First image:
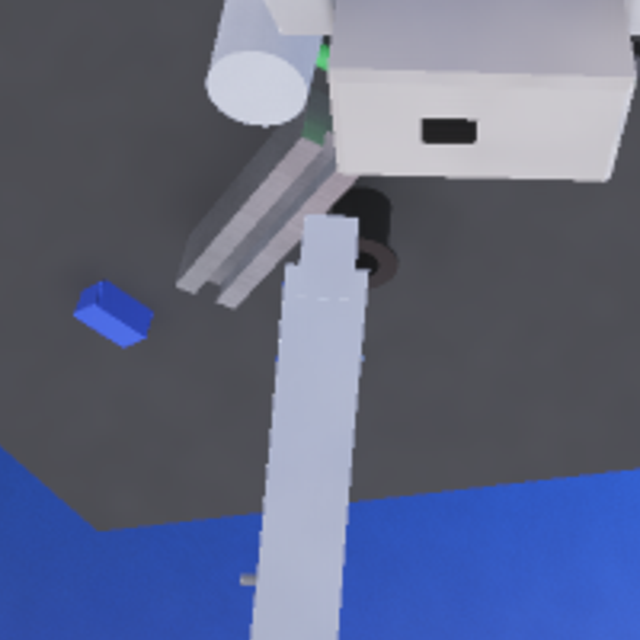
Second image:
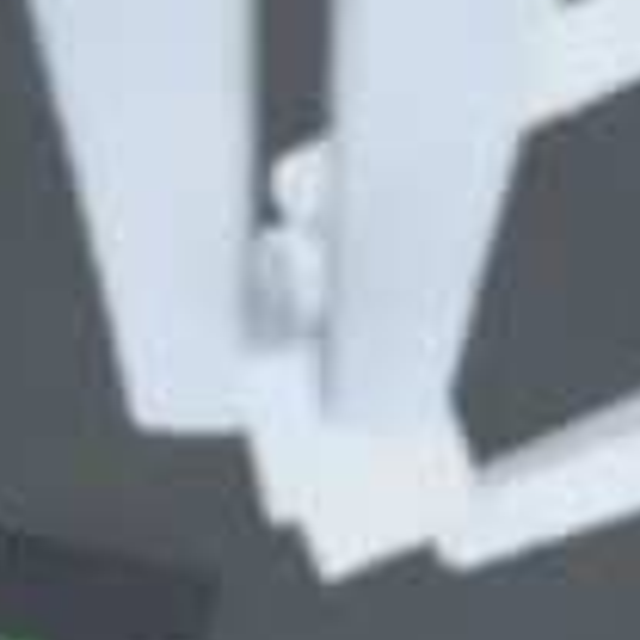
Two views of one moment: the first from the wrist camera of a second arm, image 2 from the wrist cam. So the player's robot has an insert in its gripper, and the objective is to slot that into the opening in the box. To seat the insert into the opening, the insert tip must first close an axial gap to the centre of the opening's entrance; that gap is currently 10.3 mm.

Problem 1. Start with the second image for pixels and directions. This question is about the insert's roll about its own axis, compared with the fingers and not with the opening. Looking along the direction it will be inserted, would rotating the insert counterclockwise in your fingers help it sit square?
No
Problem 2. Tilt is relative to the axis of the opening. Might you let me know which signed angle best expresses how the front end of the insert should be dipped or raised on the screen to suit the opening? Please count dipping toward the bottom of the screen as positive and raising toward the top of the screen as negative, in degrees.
+3°
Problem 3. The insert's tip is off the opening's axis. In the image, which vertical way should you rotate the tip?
Down
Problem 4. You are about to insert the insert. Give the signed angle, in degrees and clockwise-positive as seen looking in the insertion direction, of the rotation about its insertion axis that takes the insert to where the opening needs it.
-9°
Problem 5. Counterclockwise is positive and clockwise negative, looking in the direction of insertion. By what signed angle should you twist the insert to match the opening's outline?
+9°
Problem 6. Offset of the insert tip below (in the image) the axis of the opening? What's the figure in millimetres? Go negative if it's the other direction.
-9.6
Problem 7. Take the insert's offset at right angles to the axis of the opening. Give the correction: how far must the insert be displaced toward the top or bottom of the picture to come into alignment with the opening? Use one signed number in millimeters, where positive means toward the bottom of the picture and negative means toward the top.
+9.6 mm
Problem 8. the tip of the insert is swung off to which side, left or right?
right
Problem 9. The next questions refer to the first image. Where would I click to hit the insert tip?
[330, 223]
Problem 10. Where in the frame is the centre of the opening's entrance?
[448, 131]
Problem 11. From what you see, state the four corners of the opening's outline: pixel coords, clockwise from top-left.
[421, 117], [477, 119], [475, 144], [421, 143]
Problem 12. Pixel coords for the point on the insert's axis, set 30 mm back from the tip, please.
[299, 577]
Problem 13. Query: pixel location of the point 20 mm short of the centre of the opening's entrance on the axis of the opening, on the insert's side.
[446, 309]
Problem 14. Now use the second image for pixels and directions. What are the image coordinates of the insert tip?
[290, 267]
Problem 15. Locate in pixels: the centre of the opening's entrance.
[342, 368]
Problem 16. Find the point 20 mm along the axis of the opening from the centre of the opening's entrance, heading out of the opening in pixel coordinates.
[370, 396]
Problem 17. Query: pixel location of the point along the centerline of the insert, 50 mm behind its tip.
[289, 357]
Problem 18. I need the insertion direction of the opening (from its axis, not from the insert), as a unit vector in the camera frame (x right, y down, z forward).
[-0.07, -0.23, 0.97]
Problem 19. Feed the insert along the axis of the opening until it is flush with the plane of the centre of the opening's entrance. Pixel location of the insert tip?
[280, 260]
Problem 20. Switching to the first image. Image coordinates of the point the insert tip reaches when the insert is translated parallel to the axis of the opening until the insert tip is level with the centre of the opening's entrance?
[340, 138]
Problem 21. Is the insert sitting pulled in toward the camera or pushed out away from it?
Pushed out away from the camera, 2.2 mm.
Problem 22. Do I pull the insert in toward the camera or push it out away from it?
Pull it in toward the camera, 2.2 mm.
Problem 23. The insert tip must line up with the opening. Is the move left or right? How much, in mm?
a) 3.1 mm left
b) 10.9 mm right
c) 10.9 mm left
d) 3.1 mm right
b
